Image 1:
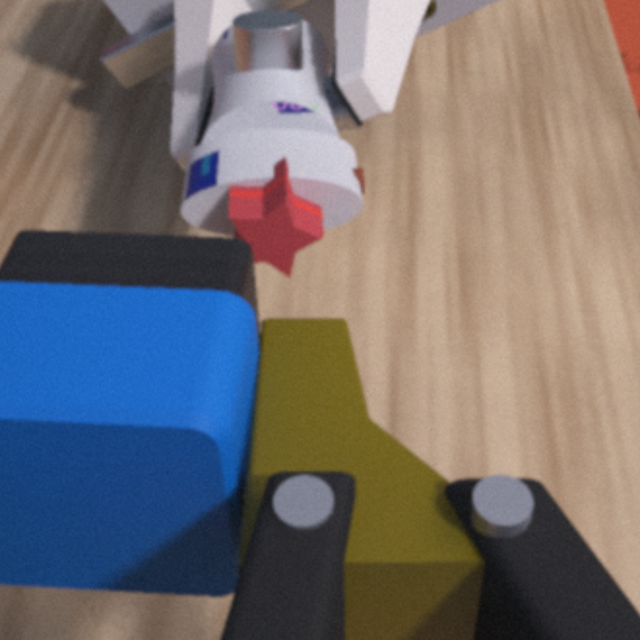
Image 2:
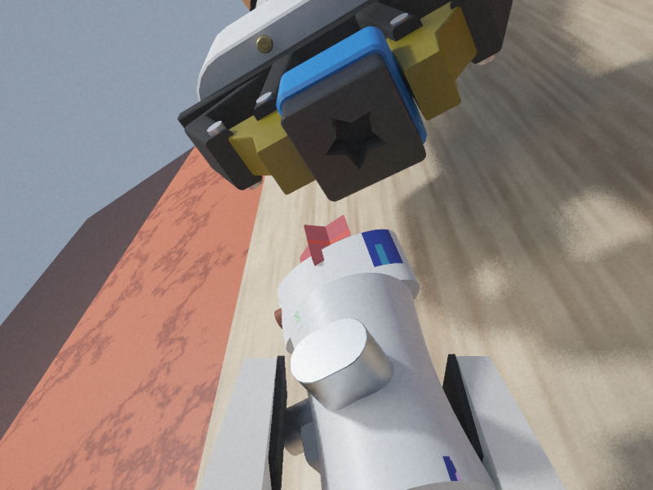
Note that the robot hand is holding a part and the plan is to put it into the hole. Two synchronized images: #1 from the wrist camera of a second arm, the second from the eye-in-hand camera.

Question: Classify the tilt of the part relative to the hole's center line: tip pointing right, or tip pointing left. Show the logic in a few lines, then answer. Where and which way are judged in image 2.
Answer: Tip at (328,240)
30 mm back along its center line: (364,360)
If it were straight, that would be at (330,360)
The difference has a component of 33.5 px right
At about 6.85 px/mm, that's 33.5 / 6.85 = 4.9 mm
Its tail end leans asin(4.9 / 30) = 9° that way, so its tip points left
So: Left
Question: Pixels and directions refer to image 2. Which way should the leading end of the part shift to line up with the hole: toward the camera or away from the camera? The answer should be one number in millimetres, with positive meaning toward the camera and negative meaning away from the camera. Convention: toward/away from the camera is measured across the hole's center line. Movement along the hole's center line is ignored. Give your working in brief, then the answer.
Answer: Image 2: tip at (328,240), hole at (354,140)
Image 1: tip at (272,240), hole at (147,315)
Let g be the gap along the axis, d the offset away from image 2's camera, and s the offset to the right in image 2
s ≈ -6.4 mm
In image 2 it looks 17.9 mm out along the axis: 0.42 g + 0.9 d + 0.06 s = 17.9
In image 1 it looks 13.2 mm out along the axis: 0.73 g - 0.48 d - 0.48 s = 13.2
Solving: g = 20.8 mm, d = 10.6 mm
So: +10.6
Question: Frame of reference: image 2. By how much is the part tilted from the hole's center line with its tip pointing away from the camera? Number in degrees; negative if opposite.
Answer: -2
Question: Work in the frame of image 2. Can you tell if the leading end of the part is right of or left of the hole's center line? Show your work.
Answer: Tip at (328,240), hole at (354,140)
Gap along the axis ≈ 20.8 mm
Pushed straight in, it lands at (327,185)
Its miss has a component of 29.8 px left
Scale that way ≈ 4.67 px/mm
Offset = 29.8 / 4.67 = 6.4 mm
So: Left
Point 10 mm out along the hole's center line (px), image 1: (167,253)
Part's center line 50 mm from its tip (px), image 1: (271,73)
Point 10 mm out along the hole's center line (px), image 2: (357,162)
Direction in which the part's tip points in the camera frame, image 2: [-0.17, -0.61, 0.78]
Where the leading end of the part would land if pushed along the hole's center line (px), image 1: (248,364)
